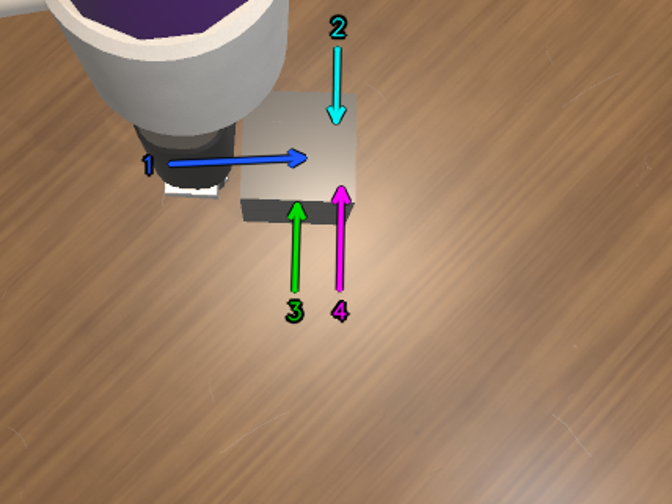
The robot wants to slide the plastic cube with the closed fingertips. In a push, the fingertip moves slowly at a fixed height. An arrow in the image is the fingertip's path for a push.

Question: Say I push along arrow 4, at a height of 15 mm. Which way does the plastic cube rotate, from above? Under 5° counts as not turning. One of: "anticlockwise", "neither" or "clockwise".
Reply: anticlockwise
